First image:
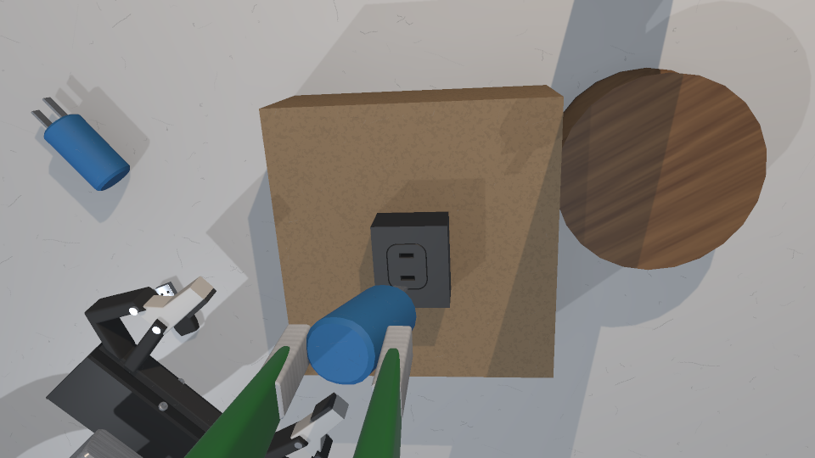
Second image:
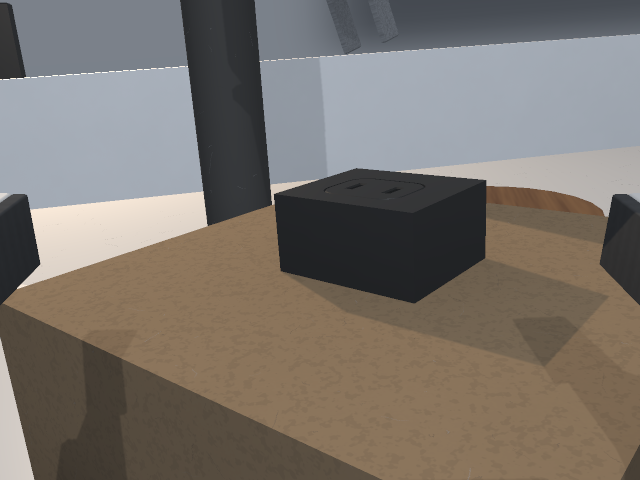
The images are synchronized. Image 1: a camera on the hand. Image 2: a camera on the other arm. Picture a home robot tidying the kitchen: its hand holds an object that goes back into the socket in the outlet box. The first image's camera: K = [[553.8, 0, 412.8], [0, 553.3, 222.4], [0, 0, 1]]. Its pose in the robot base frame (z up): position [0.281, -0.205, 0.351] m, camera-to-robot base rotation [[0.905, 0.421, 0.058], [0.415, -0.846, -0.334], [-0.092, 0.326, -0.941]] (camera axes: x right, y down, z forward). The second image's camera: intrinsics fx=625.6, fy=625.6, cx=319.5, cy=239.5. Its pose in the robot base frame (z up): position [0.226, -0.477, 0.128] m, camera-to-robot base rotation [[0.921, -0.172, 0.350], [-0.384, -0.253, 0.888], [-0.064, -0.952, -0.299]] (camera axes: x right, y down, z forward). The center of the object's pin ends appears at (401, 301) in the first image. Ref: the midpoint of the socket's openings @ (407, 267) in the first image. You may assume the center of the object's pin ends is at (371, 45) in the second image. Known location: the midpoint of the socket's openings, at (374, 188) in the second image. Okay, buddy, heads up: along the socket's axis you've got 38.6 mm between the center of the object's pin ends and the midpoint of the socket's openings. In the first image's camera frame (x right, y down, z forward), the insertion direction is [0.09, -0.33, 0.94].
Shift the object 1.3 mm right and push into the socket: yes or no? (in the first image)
No. That move goes the wrong way. Swing the object's rear end 15.5° right and 6.5° farther from the camera, pivoting on its tip. Shift the object 1.3 mm left. Then push it straight in.
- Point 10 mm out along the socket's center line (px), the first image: (405, 275)
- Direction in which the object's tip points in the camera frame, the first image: [0.32, -0.15, 0.93]
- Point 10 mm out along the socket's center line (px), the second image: (372, 152)
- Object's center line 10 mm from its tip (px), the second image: (359, 7)
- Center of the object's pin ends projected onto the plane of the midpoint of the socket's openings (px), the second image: (376, 187)
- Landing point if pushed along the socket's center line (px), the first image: (409, 266)
